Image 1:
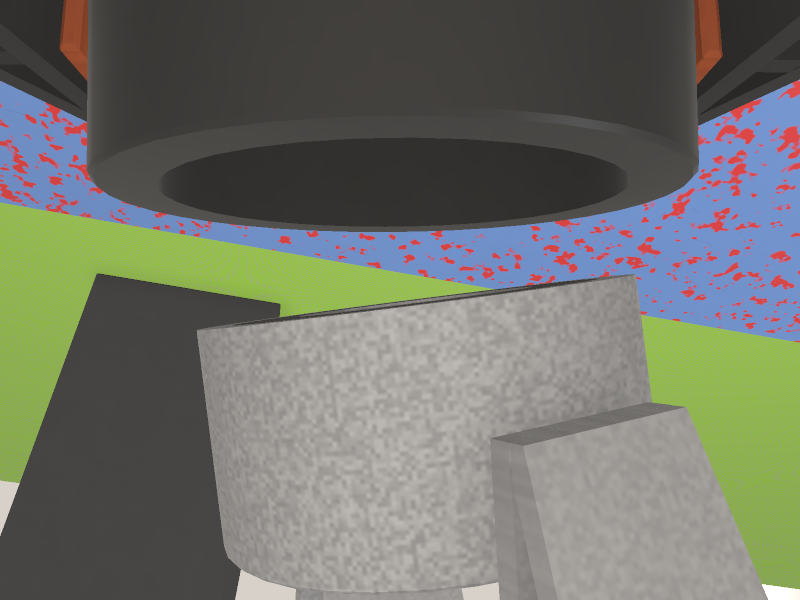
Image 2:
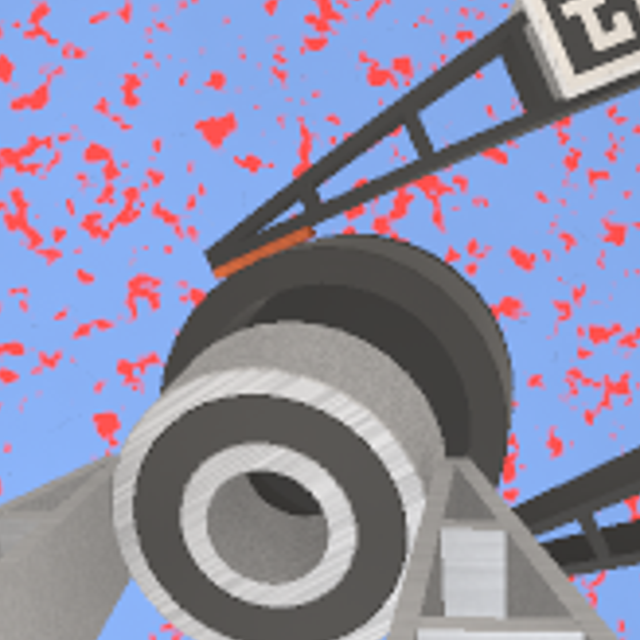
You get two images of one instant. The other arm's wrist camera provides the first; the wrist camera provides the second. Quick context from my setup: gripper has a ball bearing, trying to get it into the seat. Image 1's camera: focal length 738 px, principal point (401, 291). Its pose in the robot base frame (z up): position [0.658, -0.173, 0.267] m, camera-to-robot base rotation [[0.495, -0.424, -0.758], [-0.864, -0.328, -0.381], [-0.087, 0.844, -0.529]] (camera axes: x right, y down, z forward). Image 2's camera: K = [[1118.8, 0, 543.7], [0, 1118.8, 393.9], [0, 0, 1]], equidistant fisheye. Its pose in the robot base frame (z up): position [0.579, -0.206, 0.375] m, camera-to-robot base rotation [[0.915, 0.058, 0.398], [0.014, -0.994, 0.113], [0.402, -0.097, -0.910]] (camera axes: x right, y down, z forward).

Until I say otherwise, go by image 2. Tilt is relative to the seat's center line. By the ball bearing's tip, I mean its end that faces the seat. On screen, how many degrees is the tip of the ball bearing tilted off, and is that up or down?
7.2°, up
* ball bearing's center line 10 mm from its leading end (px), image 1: (428, 410)
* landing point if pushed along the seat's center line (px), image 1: (413, 201)
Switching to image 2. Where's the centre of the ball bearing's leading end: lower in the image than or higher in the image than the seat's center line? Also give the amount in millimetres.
3 mm lower
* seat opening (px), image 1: (394, 195)
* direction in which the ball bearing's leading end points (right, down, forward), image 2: [0.00, -0.33, 0.94]
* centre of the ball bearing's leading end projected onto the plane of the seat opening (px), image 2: (313, 447)
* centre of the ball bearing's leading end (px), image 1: (414, 301)
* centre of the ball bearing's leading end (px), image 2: (299, 465)
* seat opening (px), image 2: (327, 427)
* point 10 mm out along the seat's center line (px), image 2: (313, 445)
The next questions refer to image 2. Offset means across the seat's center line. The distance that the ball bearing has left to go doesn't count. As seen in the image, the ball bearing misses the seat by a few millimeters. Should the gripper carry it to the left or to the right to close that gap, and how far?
To the right, 2 mm
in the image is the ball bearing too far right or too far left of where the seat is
too far left
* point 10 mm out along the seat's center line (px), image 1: (395, 310)
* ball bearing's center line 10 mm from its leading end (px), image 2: (282, 497)
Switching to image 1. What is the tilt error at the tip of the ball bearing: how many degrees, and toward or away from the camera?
2.8° toward the camera
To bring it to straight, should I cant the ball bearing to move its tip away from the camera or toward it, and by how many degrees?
Tip away from the camera, 2.8°
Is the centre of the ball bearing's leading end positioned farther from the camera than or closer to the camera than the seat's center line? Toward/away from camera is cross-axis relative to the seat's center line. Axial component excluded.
farther
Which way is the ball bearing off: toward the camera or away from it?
Away from the camera, 3 mm.
